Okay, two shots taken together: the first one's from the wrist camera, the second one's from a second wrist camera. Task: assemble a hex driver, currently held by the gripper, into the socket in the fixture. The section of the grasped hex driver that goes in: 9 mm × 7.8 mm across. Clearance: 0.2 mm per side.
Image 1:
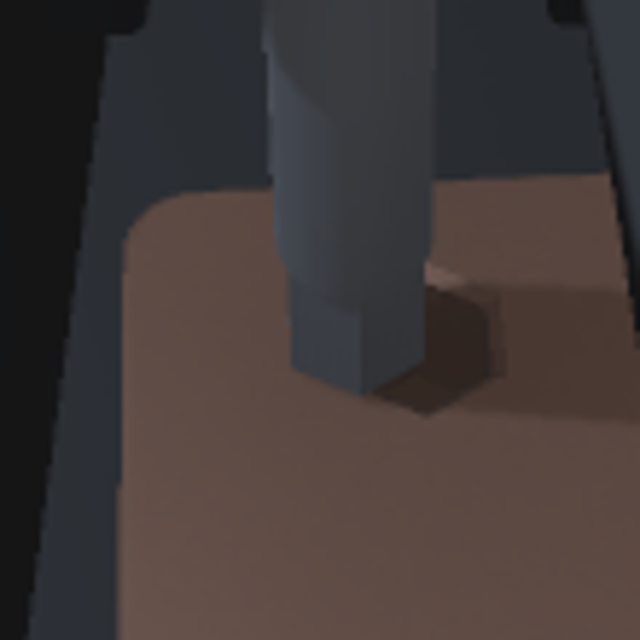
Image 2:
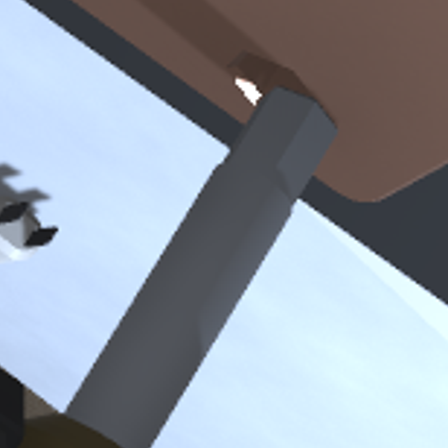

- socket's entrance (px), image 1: [421, 336]
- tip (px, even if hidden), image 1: [356, 336]
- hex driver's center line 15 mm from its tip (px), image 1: [353, 179]
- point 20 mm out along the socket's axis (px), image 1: [422, 120]
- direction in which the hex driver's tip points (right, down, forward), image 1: [0.00, 0.75, 0.66]
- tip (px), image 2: [301, 111]
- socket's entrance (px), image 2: [272, 87]
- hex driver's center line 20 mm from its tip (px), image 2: [203, 272]
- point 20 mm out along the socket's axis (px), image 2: [172, 248]
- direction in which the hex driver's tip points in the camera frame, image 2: [0.52, -0.84, 0.18]
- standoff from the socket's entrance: 0 mm
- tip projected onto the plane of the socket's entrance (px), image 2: [302, 109]
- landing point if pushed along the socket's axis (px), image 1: [356, 338]

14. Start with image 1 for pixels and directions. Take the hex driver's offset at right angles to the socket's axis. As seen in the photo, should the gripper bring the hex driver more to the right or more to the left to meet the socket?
It should bring it more to the right.

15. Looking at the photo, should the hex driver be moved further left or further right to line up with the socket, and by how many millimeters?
Further right, 4 mm

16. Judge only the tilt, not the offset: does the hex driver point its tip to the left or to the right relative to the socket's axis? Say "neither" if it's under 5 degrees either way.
neither

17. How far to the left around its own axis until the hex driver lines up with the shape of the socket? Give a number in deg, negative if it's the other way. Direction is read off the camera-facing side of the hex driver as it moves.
1

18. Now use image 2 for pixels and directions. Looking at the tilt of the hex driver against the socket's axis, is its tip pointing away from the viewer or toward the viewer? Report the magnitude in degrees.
0 degrees

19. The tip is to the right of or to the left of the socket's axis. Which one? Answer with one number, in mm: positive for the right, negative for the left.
4

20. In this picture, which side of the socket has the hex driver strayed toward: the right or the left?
It has strayed toward the right.

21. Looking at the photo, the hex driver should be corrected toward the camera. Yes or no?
Yes

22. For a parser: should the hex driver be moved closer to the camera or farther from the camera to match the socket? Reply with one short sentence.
It should be moved closer to the camera.
